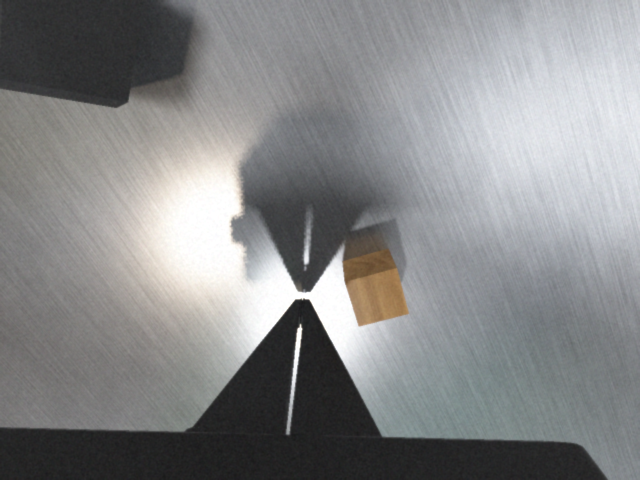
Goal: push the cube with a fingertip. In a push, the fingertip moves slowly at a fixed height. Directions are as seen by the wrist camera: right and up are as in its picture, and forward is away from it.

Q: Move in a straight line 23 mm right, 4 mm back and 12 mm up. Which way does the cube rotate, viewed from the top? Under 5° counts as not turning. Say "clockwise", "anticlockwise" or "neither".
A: clockwise
